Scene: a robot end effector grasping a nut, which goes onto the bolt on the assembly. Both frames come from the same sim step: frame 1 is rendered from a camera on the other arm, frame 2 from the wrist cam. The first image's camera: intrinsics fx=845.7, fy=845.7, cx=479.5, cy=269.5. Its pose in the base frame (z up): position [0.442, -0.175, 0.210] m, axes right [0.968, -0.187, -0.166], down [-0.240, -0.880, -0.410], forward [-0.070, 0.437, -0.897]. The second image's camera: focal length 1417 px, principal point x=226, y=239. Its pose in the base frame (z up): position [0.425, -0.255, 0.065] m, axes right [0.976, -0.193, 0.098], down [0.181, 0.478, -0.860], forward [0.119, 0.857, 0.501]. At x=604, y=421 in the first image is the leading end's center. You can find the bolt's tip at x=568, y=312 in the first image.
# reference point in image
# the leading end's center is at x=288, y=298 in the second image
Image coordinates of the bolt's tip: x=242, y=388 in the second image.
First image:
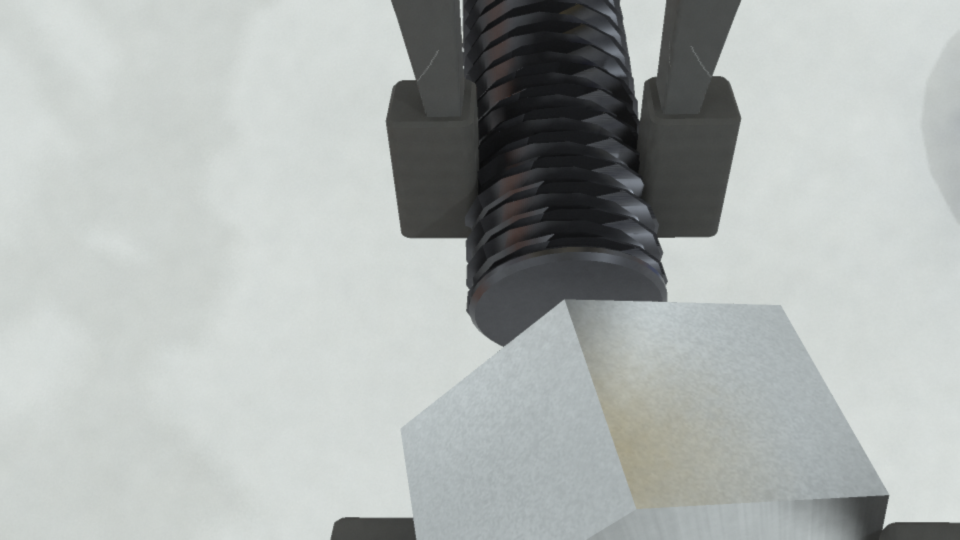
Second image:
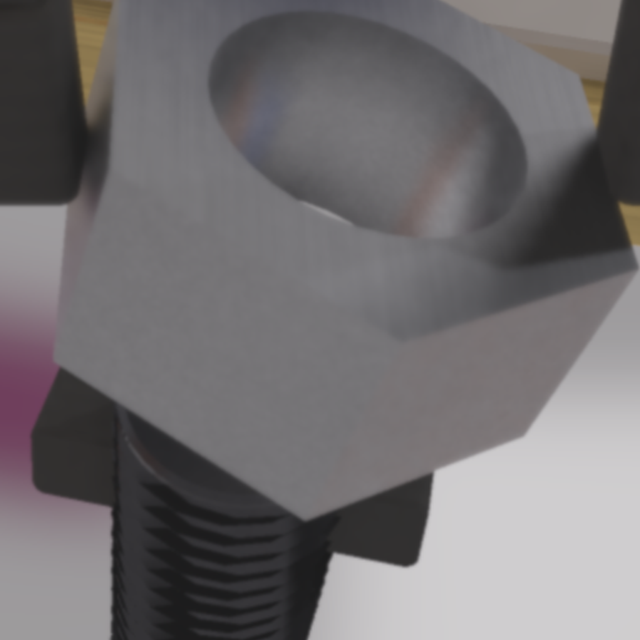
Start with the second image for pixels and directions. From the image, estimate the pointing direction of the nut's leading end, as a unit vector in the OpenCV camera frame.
[-0.27, 0.69, 0.67]
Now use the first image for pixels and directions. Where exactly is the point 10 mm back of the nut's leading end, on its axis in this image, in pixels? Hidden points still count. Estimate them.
x=633, y=506
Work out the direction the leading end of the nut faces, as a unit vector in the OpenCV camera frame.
[-0.19, -0.72, 0.67]
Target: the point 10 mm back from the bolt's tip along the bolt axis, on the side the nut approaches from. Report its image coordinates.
x=575, y=391
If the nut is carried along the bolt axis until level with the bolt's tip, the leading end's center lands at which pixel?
x=592, y=309
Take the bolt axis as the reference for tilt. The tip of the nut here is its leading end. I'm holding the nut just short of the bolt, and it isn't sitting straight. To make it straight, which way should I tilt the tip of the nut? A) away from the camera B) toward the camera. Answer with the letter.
B
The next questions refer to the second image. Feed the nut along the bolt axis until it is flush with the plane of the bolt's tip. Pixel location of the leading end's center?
x=273, y=388
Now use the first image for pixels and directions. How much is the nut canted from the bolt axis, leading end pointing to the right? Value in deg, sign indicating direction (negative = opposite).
-11
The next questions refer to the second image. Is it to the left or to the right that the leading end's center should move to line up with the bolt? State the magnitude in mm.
Left, 3 mm
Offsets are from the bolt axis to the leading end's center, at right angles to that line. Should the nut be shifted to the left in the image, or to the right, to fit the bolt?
It should be shifted to the left.
